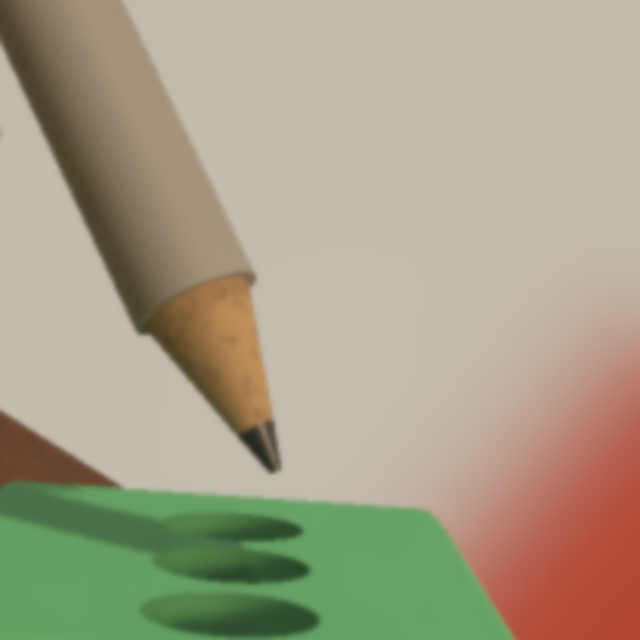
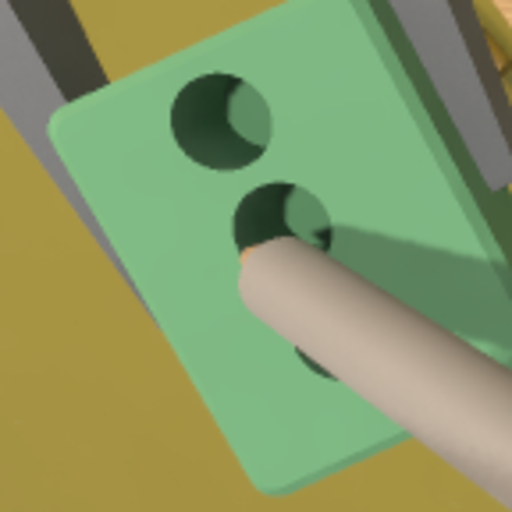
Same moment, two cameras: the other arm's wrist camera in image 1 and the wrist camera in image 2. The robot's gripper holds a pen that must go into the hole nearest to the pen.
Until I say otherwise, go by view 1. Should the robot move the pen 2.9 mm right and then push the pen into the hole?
Not yet. That move goes the wrong way. Tilt the pen's rear end 29° right and 19° to the near side, pivoting on its leading end. Move the pen 2.9 mm left. Then slide it straight in.
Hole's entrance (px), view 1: (231, 564)
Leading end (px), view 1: (275, 471)
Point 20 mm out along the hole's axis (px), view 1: (250, 310)
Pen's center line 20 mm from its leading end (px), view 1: (169, 247)
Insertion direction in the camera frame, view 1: [-0.08, 0.99, 0.14]
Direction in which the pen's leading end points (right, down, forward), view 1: [0.43, 0.89, -0.14]
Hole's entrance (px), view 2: (282, 230)
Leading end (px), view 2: (243, 251)
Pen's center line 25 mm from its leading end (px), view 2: (315, 301)
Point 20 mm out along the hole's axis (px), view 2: (232, 262)
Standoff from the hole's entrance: 7.6 mm
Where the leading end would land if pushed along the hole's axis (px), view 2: (262, 240)
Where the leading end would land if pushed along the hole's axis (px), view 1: (268, 566)
